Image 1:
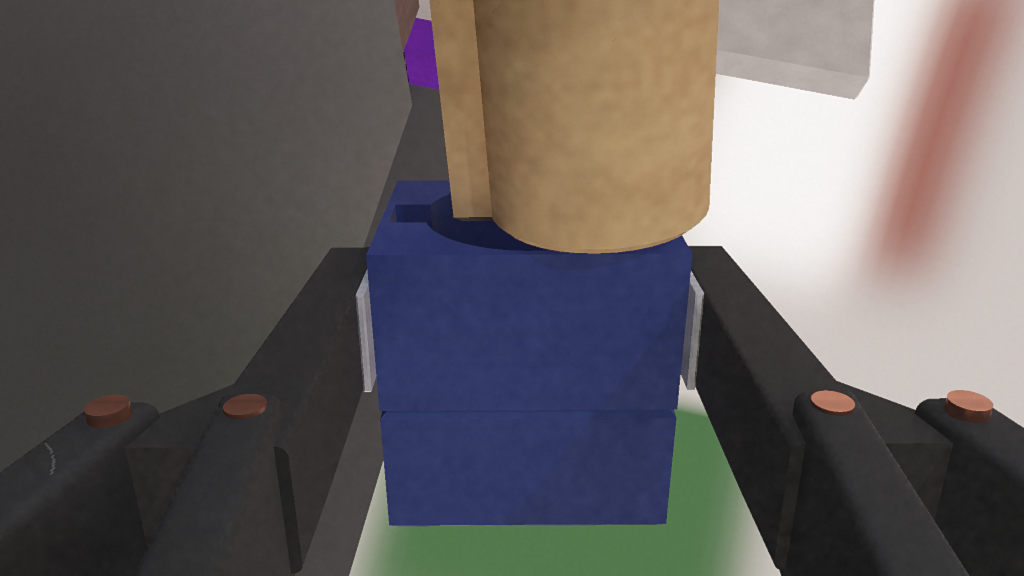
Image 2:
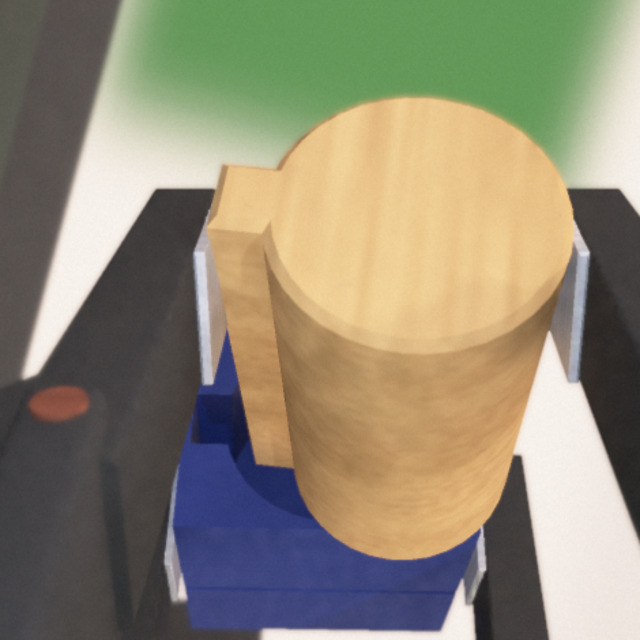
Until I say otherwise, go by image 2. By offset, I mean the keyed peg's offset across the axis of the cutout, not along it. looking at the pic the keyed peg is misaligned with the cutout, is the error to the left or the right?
to the right
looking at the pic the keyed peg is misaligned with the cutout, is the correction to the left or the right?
to the left
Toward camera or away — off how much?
6.1 mm toward the camera.
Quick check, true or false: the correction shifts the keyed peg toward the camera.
False
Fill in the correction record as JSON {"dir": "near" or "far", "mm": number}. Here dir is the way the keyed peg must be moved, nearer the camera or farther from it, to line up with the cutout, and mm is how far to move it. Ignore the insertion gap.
{"dir": "far", "mm": 6.1}
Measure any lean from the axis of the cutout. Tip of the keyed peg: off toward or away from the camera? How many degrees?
Away, 3.4°
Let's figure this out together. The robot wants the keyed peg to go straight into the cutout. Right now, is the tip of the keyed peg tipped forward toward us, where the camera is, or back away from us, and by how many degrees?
Back away from us, 3.4 degrees.
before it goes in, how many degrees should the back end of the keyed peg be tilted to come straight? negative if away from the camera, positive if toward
-3.4°
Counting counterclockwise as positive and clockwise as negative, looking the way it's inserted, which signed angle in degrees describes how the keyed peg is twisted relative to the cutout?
-7.0°
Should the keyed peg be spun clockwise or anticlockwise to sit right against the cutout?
anticlockwise
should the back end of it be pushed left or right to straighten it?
right
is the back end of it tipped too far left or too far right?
left
